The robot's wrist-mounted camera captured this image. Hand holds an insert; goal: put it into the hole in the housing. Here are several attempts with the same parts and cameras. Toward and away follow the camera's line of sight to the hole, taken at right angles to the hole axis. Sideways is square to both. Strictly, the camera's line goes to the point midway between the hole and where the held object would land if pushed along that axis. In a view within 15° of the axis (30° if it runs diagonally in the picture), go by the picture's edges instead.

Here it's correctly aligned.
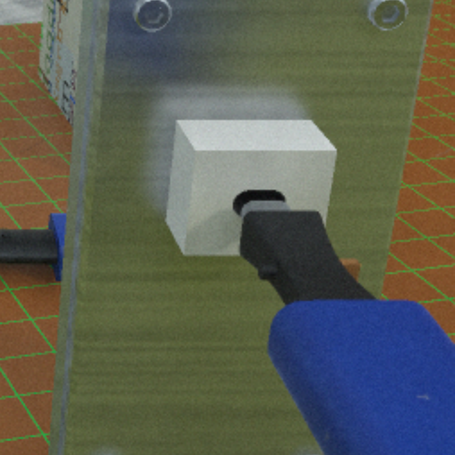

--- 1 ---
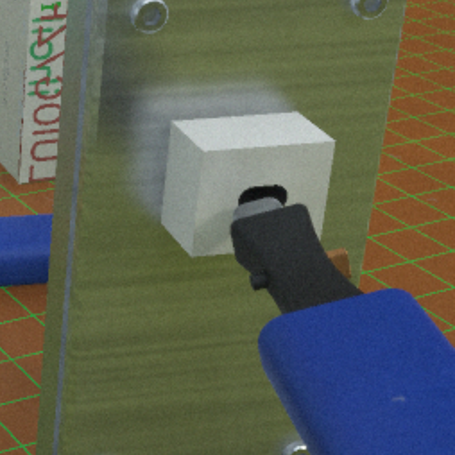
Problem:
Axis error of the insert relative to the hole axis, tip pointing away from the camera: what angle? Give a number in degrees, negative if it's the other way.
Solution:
+7.0

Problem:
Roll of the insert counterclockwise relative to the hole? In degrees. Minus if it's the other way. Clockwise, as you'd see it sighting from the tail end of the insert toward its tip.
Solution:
+16.5

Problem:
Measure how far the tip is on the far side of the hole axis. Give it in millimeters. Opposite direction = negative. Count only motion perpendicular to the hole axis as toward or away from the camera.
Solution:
-0.8
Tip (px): (256, 211)
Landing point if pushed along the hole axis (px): (248, 204)

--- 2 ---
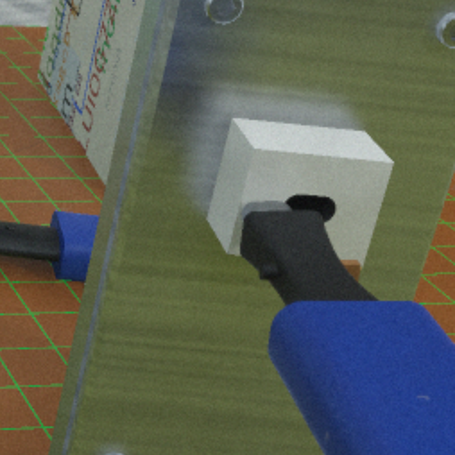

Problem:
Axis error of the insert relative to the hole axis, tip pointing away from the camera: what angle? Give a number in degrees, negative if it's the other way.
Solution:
+0.1

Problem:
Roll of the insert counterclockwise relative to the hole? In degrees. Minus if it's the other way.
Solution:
+6.6
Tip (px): (265, 212)
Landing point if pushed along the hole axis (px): (264, 211)

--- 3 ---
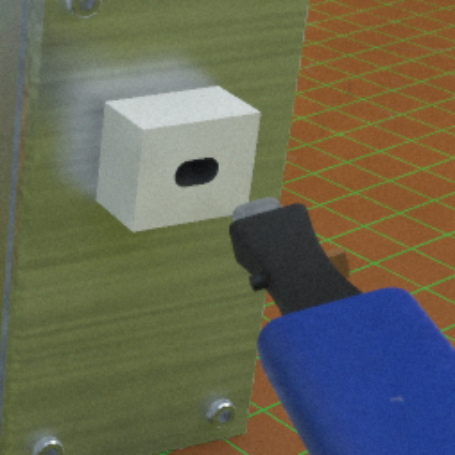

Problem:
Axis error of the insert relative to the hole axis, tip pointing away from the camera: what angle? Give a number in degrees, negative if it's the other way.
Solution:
+15.0

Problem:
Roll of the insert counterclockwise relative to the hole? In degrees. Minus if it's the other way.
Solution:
+17.8

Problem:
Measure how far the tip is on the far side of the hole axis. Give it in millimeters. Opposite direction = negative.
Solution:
+1.2
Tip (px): (255, 211)
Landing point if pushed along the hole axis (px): (204, 174)
